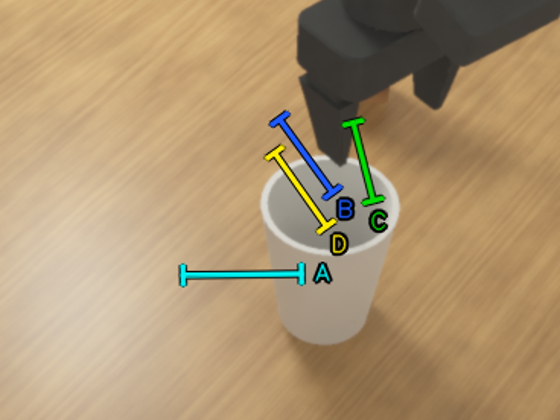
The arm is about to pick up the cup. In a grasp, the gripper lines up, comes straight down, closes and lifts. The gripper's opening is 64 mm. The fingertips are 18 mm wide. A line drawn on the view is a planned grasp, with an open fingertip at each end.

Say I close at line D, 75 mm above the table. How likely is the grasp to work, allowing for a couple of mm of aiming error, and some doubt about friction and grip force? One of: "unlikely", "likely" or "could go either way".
likely
